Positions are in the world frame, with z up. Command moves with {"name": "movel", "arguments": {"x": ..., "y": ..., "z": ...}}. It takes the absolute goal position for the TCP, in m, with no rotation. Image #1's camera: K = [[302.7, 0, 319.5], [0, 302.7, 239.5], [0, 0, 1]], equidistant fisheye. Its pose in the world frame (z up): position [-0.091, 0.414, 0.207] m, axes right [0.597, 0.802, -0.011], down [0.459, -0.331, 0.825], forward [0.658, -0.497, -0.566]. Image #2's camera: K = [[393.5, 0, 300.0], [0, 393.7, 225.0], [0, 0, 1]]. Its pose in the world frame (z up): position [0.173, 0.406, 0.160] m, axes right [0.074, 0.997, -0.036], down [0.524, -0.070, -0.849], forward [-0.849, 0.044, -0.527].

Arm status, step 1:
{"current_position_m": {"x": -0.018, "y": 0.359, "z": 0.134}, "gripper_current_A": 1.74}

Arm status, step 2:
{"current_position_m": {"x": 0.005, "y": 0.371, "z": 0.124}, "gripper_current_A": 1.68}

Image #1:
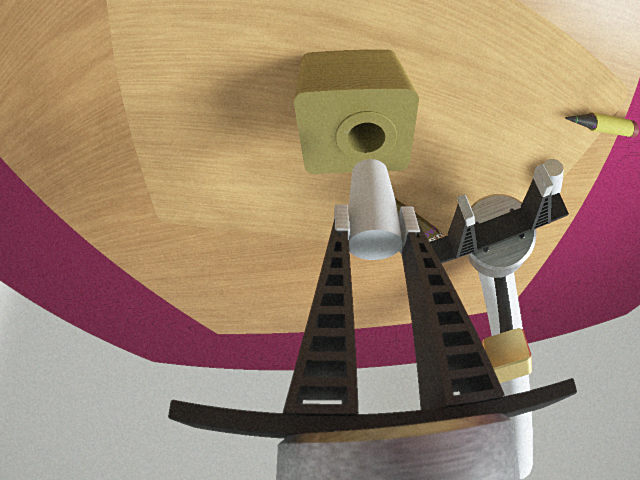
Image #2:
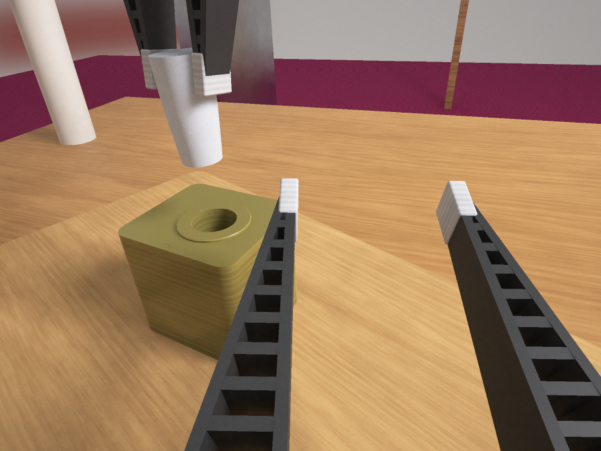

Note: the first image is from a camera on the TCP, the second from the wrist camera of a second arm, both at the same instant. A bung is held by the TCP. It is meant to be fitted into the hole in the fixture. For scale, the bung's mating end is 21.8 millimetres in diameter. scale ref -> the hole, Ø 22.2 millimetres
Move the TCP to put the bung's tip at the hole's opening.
{"name": "movel", "arguments": {"x": 0.007, "y": 0.372, "z": 0.094}}
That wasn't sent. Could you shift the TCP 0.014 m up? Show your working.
Now at {"x": 0.005, "y": 0.371, "z": 0.124}
Move by {"x": 0.000, "y": 0.000, "z": 0.014}
x: 0.005 + 0.000 = 0.005
y: 0.371 + 0.000 = 0.371
z: 0.124 + 0.014 = 0.138
Answer: {"name": "movel", "arguments": {"x": 0.005, "y": 0.371, "z": 0.138}}
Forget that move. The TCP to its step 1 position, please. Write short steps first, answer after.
Now at {"x": 0.005, "y": 0.371, "z": 0.124}
Move by {"x": -0.023, "y": -0.012, "z": 0.010}
x: 0.005 - 0.023 = -0.018
y: 0.371 - 0.012 = 0.359
z: 0.124 + 0.010 = 0.134
Answer: {"name": "movel", "arguments": {"x": -0.018, "y": 0.359, "z": 0.134}}
